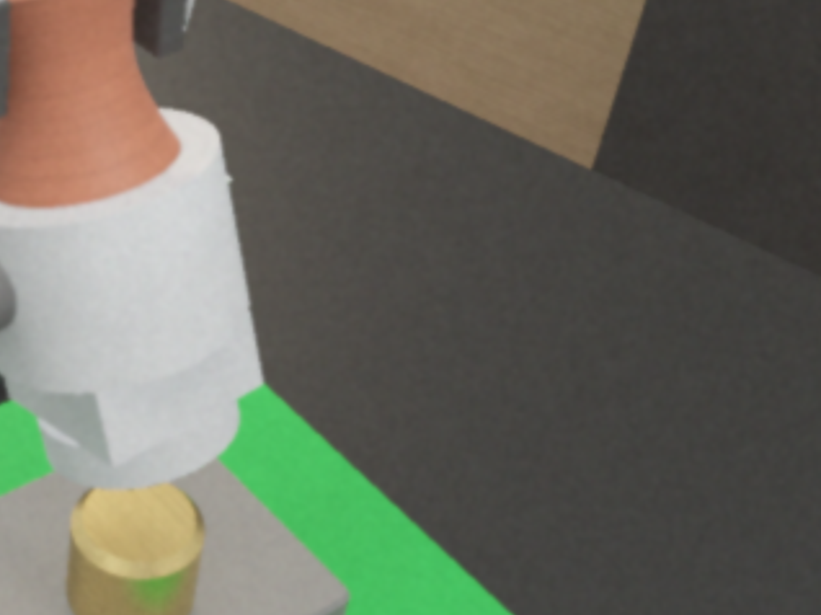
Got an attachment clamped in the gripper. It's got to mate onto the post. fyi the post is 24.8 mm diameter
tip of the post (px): (139, 517)
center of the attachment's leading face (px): (142, 431)
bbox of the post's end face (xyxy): [82, 476, 195, 561]
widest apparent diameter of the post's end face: 113 px
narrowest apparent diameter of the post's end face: 85 px
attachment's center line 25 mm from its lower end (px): (114, 306)
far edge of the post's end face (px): (143, 476)
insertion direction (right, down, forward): [-0.08, 0.79, 0.61]
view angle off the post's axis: 42.0°
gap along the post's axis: 24 mm
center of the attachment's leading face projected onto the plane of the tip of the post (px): (131, 524)
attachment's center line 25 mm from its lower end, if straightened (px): (155, 322)
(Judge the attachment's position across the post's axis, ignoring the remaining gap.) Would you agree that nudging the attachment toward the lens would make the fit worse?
Yes
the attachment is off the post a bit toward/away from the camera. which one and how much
toward, 2 mm
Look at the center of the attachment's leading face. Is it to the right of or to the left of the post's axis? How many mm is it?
1 mm left
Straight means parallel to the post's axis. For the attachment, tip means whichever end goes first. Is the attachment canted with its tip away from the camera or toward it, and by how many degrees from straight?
Tip toward the camera, 11.0°
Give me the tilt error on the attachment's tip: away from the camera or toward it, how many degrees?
Toward the camera, 11.0°
